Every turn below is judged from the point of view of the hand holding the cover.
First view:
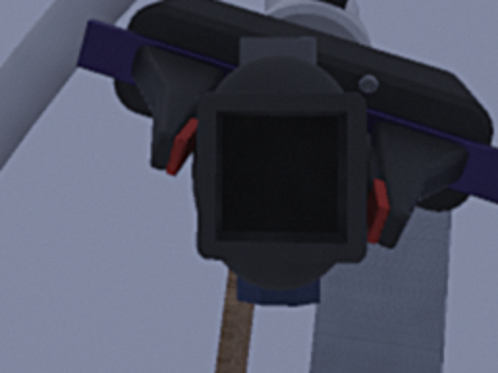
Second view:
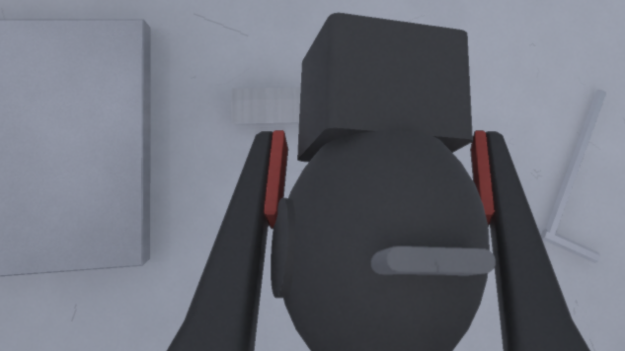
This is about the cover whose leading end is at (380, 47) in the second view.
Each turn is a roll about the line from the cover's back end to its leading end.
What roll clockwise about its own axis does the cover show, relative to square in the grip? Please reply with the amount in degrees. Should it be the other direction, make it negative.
18
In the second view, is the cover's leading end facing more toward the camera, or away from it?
away
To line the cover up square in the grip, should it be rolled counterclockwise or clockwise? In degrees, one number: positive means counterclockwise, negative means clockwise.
18
